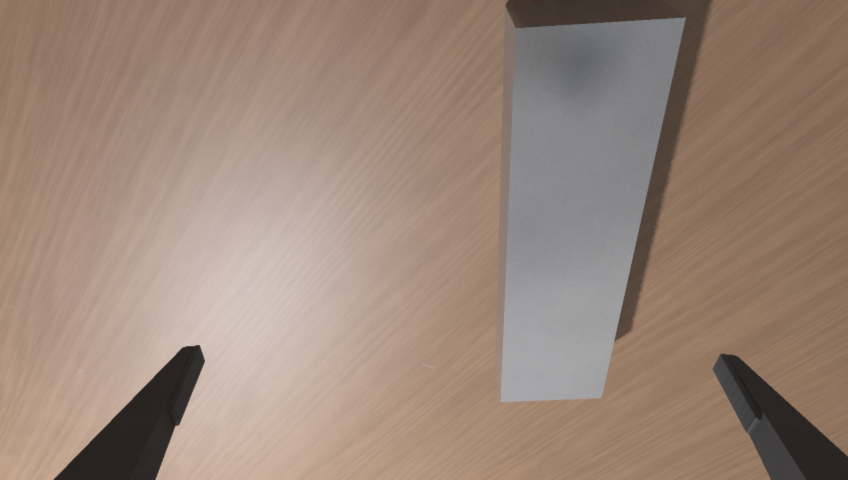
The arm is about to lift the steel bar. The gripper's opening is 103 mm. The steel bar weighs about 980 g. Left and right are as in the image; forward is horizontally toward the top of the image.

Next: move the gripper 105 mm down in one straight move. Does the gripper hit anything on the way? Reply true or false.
true

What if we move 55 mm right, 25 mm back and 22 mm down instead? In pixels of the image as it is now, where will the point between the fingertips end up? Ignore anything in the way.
(661, 354)

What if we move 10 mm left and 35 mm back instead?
(412, 454)

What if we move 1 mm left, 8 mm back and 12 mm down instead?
(453, 339)
